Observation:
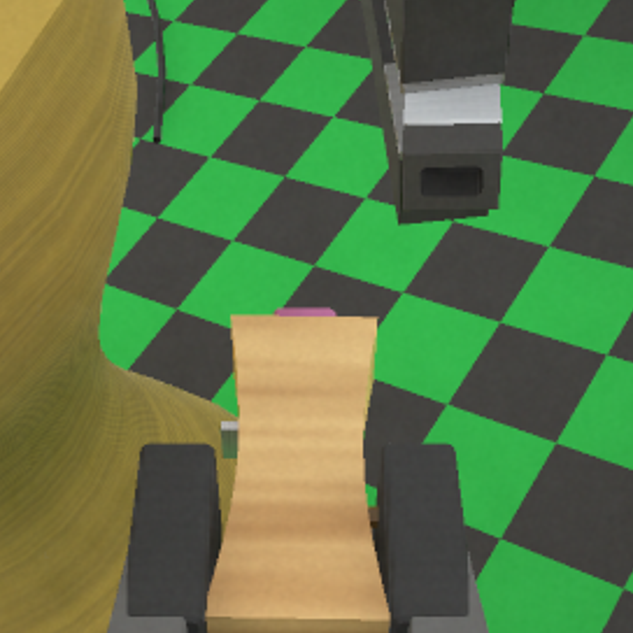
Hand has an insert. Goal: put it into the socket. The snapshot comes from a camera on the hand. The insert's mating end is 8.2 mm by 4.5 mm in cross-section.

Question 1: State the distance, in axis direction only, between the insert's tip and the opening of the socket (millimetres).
20.0
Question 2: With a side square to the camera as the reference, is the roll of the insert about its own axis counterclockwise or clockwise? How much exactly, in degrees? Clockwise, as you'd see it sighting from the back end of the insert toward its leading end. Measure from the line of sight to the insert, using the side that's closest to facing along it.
0.9 degrees counterclockwise
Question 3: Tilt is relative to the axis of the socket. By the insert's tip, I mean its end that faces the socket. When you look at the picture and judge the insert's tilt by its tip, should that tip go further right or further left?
The tip should go further right.
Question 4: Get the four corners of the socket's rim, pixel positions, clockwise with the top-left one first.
(420, 167), (483, 166), (481, 196), (419, 197)
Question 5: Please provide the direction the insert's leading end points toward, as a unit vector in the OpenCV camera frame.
[0.02, -0.74, 0.67]
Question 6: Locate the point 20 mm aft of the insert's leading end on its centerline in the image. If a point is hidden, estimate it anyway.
(301, 429)
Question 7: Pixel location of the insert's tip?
(304, 320)
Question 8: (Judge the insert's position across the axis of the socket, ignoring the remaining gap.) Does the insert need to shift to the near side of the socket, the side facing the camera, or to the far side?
near
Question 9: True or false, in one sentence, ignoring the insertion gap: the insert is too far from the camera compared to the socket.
True, it is too far from the camera.
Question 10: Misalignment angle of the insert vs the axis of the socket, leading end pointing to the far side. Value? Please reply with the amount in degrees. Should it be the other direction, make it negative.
+1.8
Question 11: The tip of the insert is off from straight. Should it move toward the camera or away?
toward
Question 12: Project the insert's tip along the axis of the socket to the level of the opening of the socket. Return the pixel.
(317, 227)
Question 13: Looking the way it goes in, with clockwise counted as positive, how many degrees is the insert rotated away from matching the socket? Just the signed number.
+4.5
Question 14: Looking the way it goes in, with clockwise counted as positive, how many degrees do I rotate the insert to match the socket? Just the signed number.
-4.5
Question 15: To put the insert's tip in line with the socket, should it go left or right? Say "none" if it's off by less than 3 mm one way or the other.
right
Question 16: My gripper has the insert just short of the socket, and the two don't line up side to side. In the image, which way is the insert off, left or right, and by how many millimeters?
Left, 18.2 mm
